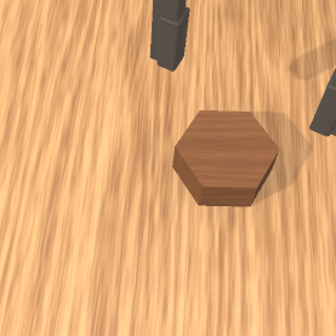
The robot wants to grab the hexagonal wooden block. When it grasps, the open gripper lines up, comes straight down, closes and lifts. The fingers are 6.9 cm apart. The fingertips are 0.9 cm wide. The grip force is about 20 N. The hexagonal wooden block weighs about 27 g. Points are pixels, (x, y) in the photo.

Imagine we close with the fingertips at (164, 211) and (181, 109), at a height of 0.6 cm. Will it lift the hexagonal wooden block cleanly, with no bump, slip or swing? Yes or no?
No
